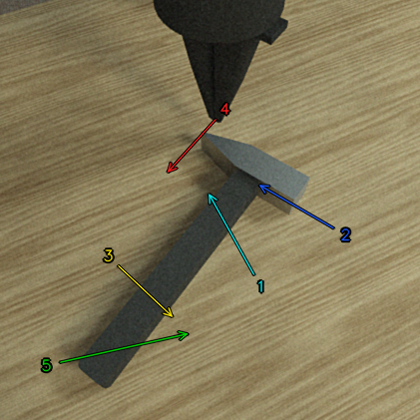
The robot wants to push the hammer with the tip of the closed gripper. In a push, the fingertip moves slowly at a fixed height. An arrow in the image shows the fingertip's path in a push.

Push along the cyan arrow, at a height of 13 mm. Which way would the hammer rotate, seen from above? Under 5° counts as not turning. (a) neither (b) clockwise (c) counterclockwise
b

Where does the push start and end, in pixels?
From [254, 274] to [209, 194]
